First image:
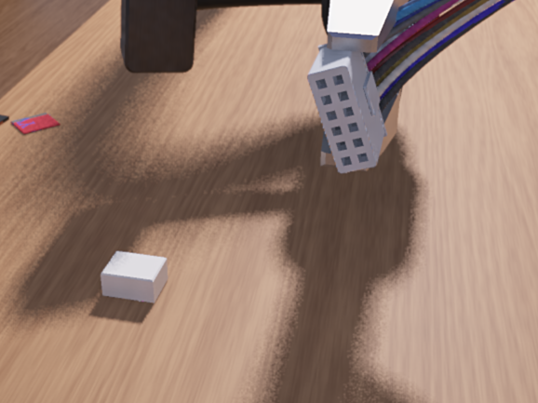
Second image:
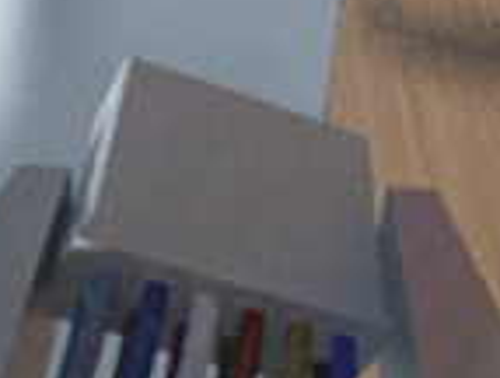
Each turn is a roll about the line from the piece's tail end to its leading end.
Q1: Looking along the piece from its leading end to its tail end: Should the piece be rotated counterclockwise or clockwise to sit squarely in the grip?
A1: clockwise
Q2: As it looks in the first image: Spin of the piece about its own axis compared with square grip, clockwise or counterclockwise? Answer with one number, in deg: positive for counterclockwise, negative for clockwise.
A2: +20
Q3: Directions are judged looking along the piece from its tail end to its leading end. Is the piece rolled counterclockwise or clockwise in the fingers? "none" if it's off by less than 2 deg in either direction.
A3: clockwise
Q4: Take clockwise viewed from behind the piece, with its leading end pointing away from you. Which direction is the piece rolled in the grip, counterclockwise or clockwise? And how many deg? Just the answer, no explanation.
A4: clockwise, 20 deg
